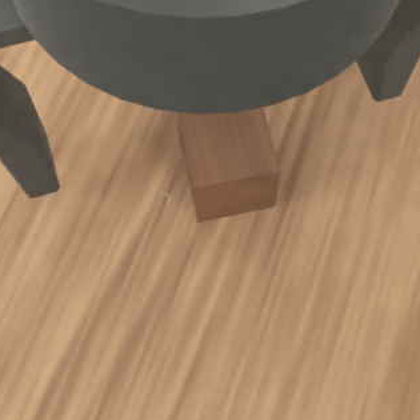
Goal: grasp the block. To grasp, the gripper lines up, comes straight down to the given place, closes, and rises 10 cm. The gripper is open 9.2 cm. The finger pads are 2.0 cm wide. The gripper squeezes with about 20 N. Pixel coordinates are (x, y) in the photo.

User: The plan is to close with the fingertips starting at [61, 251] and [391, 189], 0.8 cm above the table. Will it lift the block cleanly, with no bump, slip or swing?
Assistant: Yes
